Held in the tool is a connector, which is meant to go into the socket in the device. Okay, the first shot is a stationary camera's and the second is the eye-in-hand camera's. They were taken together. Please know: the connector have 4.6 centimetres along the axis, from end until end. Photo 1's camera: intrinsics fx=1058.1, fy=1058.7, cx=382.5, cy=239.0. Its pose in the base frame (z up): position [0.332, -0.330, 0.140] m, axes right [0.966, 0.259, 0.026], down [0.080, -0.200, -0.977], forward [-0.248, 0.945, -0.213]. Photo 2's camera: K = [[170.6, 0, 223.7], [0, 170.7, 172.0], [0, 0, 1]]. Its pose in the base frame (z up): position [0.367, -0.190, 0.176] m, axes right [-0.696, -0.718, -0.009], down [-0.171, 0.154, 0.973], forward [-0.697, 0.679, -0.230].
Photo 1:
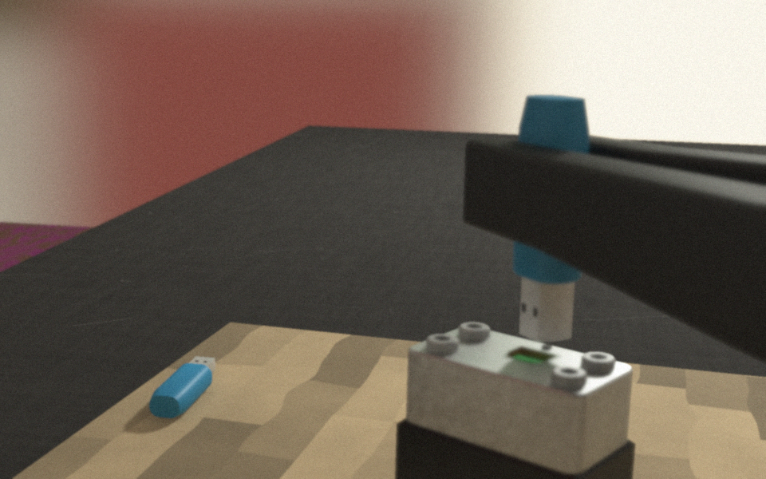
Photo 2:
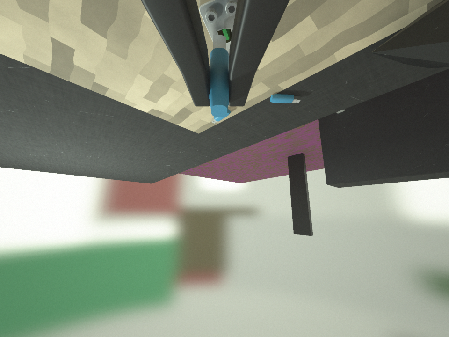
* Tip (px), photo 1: [543, 335]
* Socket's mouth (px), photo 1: [529, 355]
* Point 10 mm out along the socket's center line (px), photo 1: [532, 305]
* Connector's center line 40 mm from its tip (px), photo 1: [553, 129]
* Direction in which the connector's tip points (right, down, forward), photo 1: [-0.02, 0.98, 0.22]
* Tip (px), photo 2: [219, 41]
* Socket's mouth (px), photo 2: [225, 35]
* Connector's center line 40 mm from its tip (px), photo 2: [219, 101]
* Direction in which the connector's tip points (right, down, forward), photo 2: [0.00, -0.97, 0.23]
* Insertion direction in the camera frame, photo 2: [0.01, -0.97, 0.23]
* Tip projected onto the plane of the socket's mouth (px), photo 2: [219, 36]
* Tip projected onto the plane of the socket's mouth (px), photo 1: [542, 352]
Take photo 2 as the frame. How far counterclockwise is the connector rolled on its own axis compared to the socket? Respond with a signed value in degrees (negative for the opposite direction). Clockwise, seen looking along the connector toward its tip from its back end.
-20
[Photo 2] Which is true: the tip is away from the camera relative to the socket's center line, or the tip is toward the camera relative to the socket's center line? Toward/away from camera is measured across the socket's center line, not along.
Away
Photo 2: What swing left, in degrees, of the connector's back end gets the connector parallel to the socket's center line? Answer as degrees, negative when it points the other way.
+1
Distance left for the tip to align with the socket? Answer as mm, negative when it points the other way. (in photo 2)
-4
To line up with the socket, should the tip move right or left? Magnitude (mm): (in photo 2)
Right, 4 mm
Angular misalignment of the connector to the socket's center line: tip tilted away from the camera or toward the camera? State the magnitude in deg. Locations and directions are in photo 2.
0°
